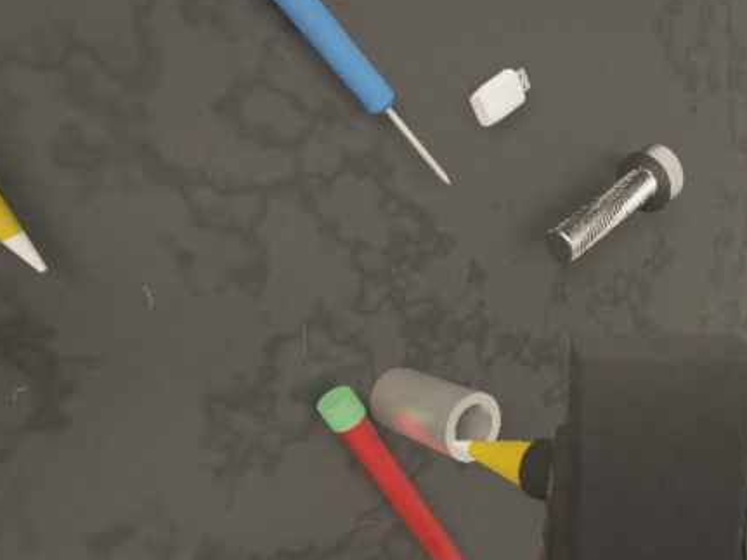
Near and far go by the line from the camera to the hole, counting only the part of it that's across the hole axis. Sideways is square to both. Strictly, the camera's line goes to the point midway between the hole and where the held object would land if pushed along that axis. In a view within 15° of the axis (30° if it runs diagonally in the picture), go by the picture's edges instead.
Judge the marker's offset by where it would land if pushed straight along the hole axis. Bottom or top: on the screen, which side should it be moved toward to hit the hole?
top
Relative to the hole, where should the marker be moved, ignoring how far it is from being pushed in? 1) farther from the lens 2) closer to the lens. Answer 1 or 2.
1
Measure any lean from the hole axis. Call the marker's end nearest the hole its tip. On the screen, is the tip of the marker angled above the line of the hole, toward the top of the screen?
No
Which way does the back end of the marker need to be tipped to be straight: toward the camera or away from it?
The back end needs to be tipped away from the camera.
